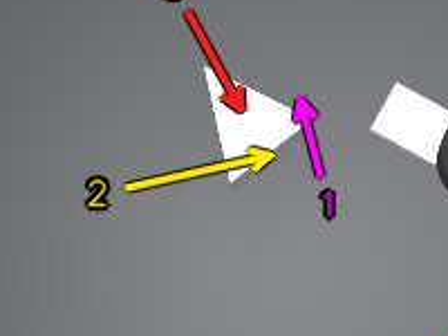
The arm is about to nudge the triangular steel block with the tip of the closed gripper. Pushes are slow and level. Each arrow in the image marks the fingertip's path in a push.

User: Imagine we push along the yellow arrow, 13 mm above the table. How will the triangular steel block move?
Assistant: It slides, and turns counterclockwise by about 55° (seen from above).

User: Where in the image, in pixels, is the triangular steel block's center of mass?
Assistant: (249, 128)
